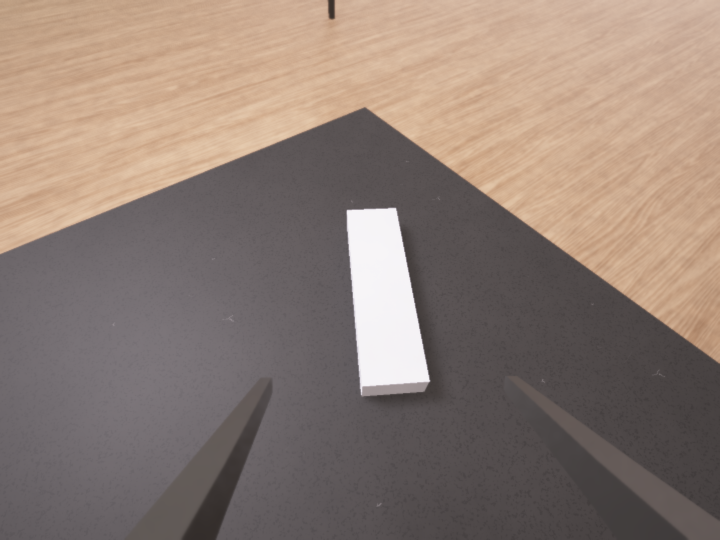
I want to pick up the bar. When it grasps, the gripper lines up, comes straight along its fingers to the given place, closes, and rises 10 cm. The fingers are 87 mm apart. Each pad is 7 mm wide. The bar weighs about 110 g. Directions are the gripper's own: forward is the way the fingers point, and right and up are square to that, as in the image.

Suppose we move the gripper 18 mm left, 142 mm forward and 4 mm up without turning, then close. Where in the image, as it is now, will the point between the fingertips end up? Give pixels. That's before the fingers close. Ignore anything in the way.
(345, 291)

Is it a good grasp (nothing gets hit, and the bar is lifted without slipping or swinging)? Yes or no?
No
